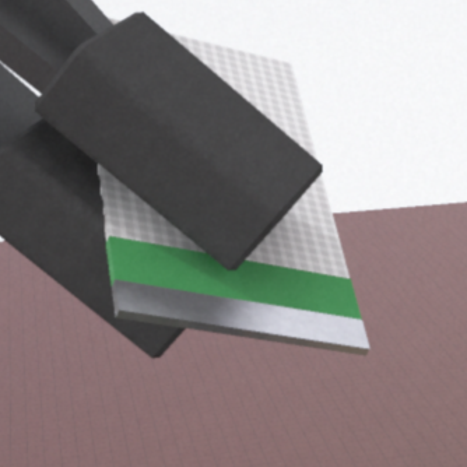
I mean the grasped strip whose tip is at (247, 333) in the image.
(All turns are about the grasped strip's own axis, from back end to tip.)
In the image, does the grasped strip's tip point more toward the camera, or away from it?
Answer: Toward
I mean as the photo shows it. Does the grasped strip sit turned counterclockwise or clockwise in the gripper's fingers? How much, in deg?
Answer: Counterclockwise, 16°
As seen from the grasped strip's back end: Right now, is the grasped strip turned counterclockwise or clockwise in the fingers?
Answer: Clockwise
